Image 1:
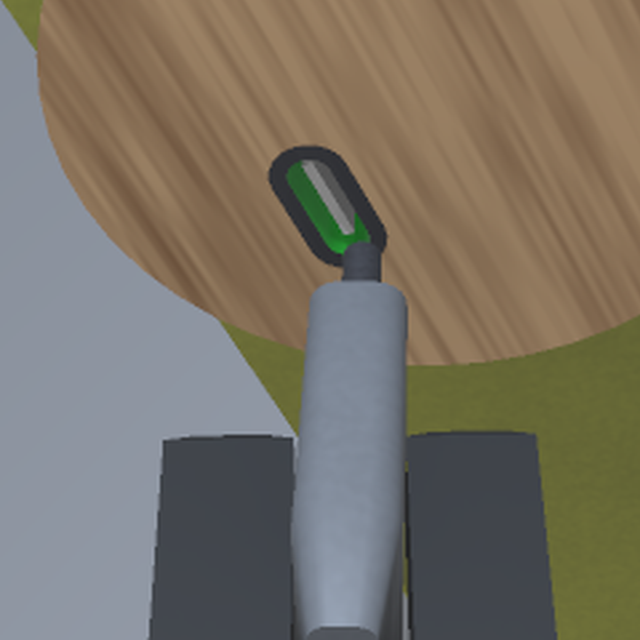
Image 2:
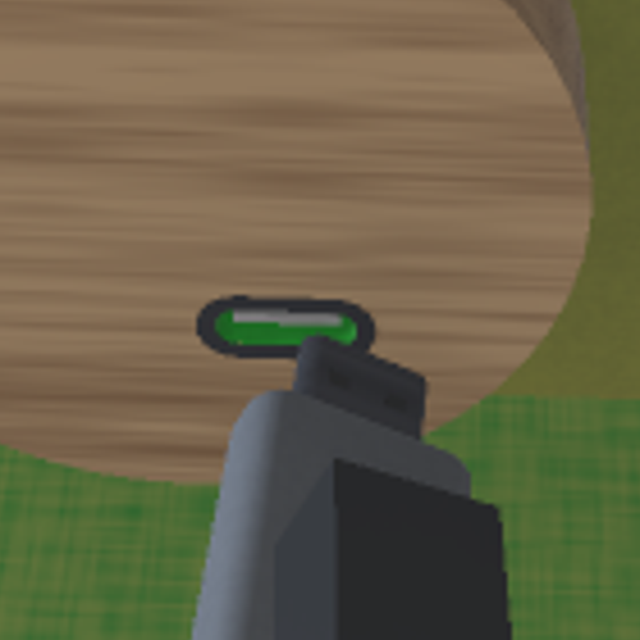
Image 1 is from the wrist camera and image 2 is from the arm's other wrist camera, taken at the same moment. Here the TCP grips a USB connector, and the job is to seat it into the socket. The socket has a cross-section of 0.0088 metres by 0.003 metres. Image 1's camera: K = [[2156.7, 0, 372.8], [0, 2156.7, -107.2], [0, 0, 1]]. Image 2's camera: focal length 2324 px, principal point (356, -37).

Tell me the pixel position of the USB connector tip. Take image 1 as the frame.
(362, 288)
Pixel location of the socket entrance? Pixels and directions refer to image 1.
(328, 207)
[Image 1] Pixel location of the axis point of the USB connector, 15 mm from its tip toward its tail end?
(354, 453)
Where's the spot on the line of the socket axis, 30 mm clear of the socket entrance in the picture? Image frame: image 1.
(316, 578)
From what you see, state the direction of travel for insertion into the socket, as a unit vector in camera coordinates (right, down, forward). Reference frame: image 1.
[0.00, -0.55, 0.84]
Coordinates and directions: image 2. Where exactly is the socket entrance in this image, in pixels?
(285, 328)
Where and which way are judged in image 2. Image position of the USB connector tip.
(364, 363)
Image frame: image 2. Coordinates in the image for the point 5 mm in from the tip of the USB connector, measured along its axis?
(355, 425)
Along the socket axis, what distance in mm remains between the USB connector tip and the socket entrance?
3.0 mm
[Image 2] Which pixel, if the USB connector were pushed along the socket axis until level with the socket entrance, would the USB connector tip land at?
(365, 328)
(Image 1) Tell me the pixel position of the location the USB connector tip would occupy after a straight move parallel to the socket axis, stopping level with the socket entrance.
(363, 257)
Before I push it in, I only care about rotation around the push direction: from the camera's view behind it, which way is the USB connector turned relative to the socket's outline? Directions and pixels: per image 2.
Clockwise
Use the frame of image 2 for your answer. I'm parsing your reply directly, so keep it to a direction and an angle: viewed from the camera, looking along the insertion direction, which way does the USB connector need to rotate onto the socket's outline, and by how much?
counterclockwise 24°
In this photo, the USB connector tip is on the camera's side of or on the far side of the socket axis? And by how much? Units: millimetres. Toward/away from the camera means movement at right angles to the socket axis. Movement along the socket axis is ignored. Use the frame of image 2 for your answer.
0.5 mm to the camera's side
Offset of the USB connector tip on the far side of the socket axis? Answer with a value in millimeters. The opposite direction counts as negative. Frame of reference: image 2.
-0.5
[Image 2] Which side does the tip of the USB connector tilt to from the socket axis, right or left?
right
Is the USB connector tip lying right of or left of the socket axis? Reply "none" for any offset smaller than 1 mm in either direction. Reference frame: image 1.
right
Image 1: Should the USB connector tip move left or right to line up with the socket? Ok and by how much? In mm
2.4 mm left
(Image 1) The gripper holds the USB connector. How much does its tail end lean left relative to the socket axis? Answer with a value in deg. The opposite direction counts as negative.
1
